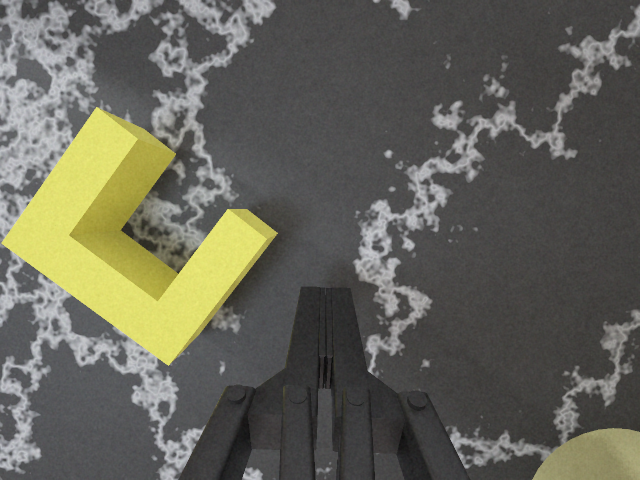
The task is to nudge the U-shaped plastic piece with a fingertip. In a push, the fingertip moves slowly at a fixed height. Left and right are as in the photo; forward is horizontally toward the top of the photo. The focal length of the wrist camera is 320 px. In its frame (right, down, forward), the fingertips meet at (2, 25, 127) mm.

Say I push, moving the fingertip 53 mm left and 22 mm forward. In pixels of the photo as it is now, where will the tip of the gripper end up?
(189, 247)

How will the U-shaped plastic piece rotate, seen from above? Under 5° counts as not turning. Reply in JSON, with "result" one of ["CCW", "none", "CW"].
{"result": "CCW"}

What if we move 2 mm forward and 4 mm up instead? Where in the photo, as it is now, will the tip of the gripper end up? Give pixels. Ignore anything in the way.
(325, 301)

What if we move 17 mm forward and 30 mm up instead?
(326, 275)

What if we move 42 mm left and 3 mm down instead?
(220, 300)

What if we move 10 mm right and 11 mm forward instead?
(349, 275)
